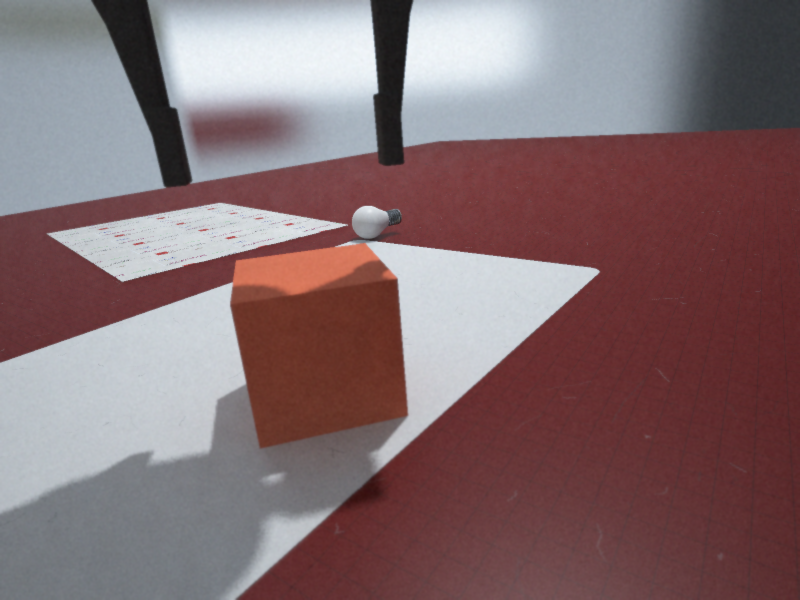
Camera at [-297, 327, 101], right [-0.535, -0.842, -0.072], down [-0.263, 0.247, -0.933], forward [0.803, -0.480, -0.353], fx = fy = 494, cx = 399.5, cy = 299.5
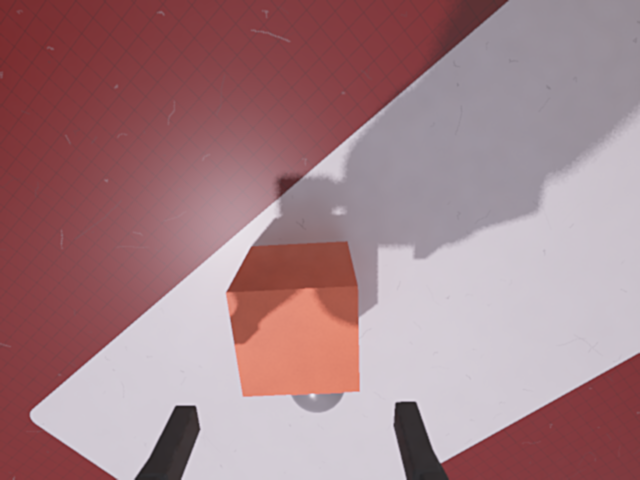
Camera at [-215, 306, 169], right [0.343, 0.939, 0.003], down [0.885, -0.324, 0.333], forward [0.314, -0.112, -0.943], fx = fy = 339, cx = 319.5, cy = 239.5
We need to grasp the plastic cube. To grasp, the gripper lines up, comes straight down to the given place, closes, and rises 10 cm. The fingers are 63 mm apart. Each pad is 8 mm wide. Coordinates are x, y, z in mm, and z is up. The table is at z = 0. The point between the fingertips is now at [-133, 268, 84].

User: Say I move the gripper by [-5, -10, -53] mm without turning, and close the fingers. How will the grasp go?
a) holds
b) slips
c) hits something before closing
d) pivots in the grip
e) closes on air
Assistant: c
